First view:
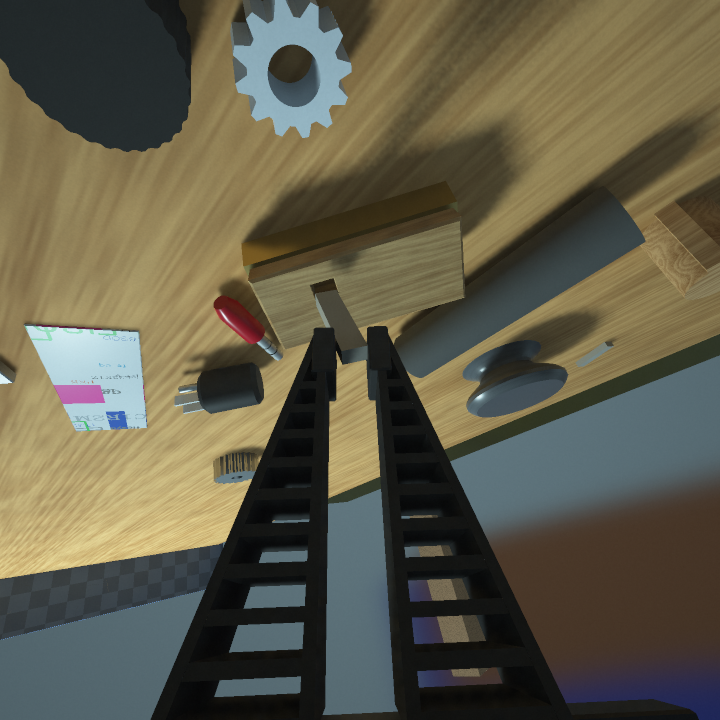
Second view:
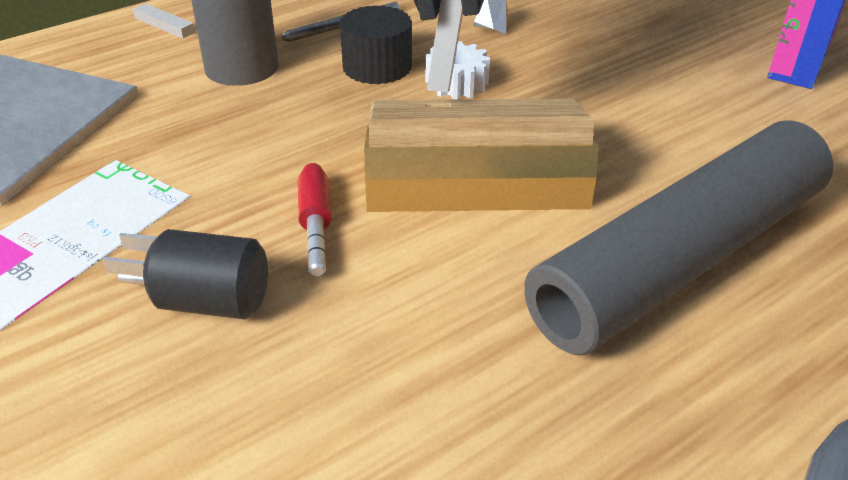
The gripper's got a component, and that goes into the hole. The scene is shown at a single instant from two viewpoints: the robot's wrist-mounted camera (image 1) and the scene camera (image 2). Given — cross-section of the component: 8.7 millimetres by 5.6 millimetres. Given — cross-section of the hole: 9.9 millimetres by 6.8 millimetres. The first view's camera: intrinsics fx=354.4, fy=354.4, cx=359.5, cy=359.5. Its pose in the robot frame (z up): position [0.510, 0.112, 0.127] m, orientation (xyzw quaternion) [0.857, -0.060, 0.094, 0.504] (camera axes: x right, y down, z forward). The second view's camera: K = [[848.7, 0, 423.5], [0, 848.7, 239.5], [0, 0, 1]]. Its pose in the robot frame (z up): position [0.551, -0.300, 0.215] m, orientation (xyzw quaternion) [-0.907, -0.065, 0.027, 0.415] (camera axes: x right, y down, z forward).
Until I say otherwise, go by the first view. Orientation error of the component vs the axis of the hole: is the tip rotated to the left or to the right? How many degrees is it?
9° left

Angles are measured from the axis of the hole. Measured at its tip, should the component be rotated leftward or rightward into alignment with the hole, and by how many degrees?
Rightward, 9°

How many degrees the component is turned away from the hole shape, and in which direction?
13° clockwise
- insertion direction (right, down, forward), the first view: [-0.15, -0.65, 0.75]
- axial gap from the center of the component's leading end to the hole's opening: 6.5 mm
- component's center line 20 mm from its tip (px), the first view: [339, 323]
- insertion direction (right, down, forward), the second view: [0.00, 0.94, 0.35]
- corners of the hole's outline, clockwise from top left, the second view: [426, 103], [449, 103], [450, 106], [426, 107]

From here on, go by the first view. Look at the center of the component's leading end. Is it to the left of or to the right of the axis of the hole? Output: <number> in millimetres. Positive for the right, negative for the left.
0.1
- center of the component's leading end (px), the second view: [438, 89]
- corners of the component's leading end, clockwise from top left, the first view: [314, 293], [336, 289], [337, 302], [316, 305]
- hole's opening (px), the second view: [438, 105]
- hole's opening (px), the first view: [324, 288]
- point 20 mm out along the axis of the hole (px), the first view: [328, 315]
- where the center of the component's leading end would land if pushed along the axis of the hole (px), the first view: [324, 289]
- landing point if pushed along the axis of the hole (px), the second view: [438, 105]
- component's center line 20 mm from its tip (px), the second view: [446, 40]
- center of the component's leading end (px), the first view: [326, 297]

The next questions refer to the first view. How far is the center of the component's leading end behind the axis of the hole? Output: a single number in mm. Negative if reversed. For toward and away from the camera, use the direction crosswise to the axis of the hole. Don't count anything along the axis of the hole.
0.5
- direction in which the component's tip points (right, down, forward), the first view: [-0.31, -0.60, 0.74]
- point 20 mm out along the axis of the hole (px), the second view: [438, 55]

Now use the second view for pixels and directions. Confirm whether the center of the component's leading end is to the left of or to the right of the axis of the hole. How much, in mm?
0.0 mm

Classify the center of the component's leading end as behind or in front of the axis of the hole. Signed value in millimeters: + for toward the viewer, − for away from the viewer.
0.5
